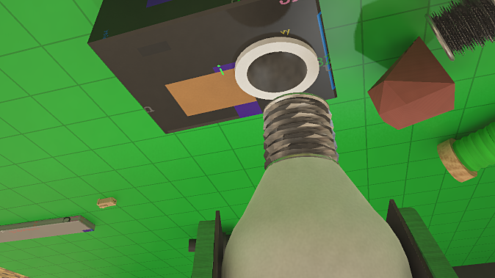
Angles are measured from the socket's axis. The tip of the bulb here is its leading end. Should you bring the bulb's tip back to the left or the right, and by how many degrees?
The left, 3°
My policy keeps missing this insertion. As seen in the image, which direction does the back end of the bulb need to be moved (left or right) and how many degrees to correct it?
Right, 3 degrees
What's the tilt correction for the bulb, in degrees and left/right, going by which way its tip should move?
3° left
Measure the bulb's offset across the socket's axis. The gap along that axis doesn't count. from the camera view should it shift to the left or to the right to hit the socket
to the left
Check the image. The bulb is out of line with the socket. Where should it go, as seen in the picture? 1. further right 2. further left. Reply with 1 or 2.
2
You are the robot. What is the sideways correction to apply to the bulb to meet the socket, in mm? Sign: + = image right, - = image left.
-6 mm
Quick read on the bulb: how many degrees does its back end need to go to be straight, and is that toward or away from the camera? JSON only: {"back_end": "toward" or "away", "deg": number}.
{"back_end": "toward", "deg": 2}
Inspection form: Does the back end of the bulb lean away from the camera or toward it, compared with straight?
The back end leans 2° away from the camera.
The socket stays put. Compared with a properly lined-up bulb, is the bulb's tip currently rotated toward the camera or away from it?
The tip is rotated 2° toward the camera.
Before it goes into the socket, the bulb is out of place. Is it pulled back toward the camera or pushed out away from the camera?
Pulled back
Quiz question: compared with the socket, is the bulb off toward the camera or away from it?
Toward it
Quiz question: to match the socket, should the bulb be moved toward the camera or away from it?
Away from it
